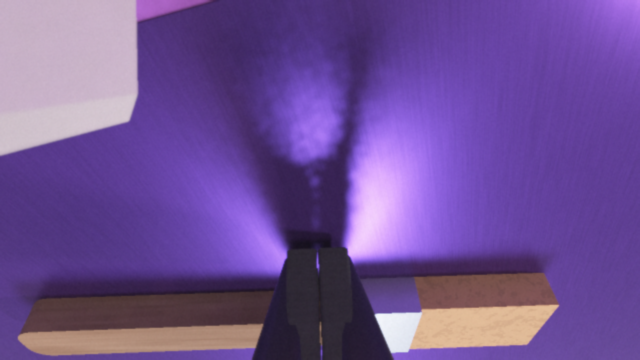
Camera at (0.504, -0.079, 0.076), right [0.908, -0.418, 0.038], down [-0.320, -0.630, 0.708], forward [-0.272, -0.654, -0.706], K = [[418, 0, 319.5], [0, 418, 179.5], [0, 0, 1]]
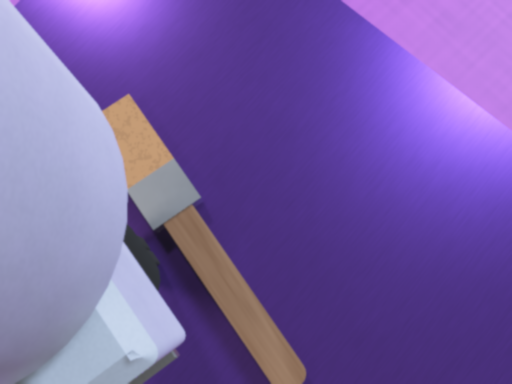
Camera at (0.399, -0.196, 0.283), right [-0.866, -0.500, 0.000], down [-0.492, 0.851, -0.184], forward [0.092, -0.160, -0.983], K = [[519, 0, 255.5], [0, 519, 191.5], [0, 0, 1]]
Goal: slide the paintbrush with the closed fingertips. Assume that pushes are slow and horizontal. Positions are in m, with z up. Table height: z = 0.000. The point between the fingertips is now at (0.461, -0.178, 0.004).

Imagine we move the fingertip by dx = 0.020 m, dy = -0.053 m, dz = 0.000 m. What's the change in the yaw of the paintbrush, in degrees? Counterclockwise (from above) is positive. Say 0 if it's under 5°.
-17
